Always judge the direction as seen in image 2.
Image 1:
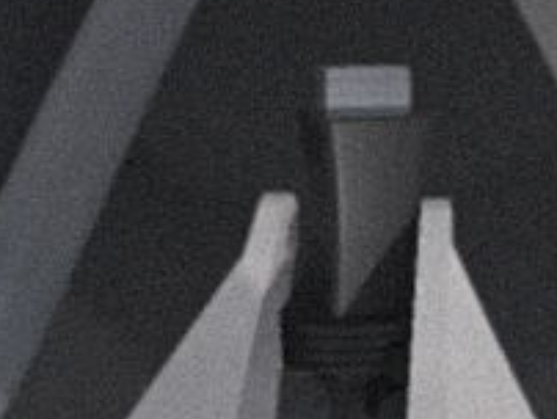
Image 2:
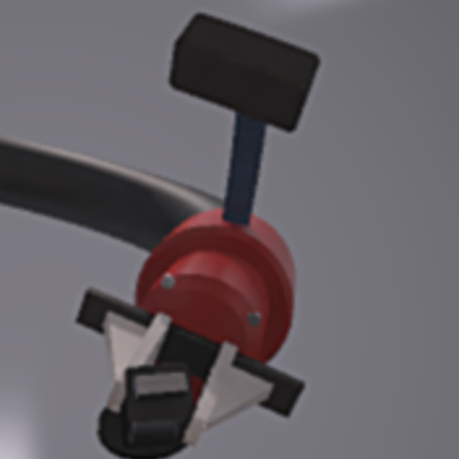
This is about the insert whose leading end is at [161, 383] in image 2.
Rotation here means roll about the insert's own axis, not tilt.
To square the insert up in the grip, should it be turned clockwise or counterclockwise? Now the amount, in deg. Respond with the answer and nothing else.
clockwise, 31°
